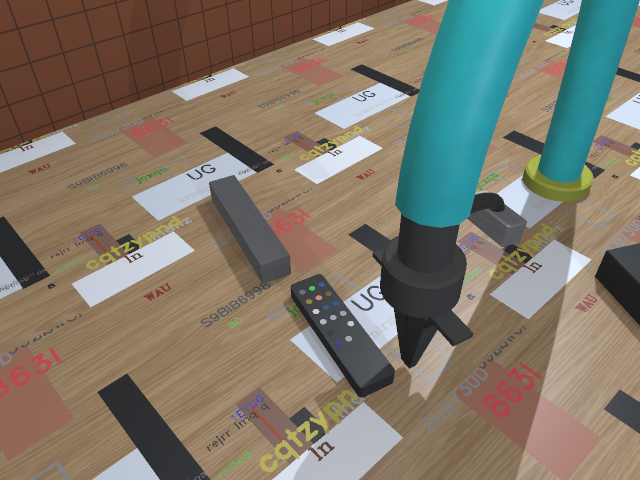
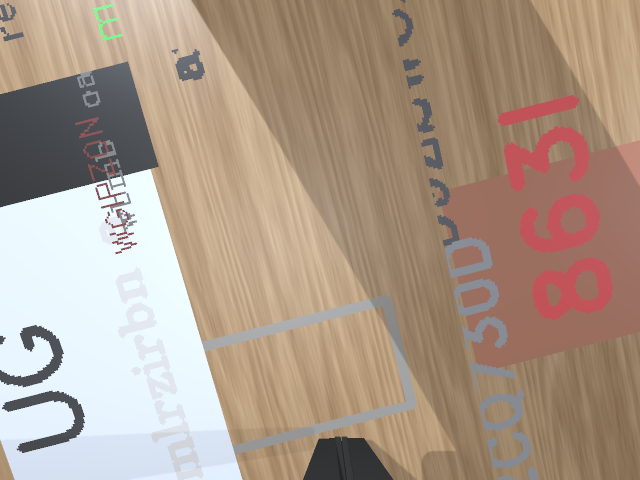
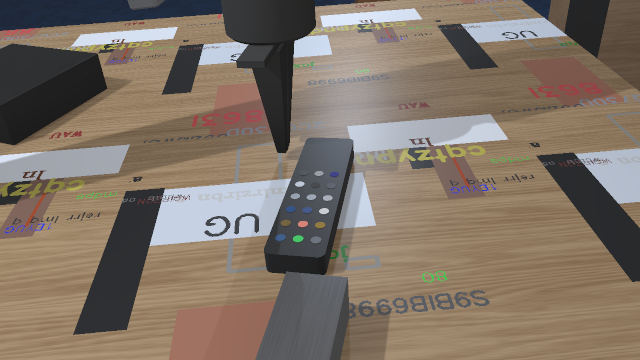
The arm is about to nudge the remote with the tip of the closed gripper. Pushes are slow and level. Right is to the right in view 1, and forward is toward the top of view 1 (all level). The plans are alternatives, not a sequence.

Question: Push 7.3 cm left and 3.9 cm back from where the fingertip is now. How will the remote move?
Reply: It slides, and turns clockwise by about 35° (seen from above).

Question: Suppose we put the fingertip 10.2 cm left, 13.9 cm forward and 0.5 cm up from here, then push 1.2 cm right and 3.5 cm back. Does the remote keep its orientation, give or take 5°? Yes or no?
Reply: Yes

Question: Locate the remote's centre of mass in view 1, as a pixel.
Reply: (338, 330)

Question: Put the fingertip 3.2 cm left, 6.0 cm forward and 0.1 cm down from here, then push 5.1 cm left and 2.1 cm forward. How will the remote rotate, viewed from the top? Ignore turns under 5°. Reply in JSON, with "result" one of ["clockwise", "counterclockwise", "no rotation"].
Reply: {"result": "counterclockwise"}

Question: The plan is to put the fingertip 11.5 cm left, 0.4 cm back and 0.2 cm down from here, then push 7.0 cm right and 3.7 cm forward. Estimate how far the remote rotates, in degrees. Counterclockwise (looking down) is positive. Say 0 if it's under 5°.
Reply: 27

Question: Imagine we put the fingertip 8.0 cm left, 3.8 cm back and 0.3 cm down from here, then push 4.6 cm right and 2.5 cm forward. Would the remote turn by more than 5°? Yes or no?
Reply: Yes

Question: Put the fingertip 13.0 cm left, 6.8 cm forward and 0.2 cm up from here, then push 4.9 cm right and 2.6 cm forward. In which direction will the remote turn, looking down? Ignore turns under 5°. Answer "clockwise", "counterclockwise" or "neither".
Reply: clockwise

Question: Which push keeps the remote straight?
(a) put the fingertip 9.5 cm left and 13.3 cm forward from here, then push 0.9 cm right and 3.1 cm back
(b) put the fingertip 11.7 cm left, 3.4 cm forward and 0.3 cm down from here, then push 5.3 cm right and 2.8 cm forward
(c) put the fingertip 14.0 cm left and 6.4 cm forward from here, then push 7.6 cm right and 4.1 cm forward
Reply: (a)
